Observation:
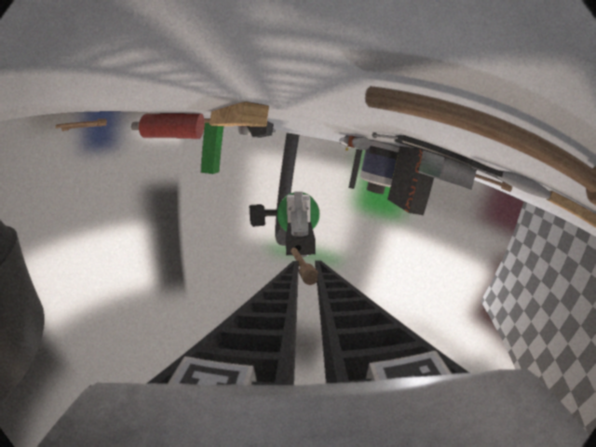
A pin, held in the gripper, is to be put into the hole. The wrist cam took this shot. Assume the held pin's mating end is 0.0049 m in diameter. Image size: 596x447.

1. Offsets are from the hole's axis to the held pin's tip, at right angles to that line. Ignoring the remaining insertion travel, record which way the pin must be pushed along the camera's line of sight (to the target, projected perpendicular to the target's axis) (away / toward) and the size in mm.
Away, 7.8 mm
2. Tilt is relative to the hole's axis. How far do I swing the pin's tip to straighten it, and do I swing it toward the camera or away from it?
10°, toward the camera
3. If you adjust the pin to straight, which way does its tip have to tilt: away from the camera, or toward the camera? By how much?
Toward the camera, 10 degrees
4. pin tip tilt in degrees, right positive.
-8
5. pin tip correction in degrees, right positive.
8
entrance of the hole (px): (298,248)
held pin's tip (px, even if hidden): (293,250)
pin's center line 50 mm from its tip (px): (304,266)
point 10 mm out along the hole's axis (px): (298,251)
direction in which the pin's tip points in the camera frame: [-0.14, -0.08, 0.99]
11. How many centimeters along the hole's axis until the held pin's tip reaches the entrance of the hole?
Can't tell exactly at this size: roughly 2.20 to 4.50 cm. A closer look would settle it.
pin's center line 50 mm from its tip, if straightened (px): (293,279)
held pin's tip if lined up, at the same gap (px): (298,259)
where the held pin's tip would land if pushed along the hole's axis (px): (294,240)
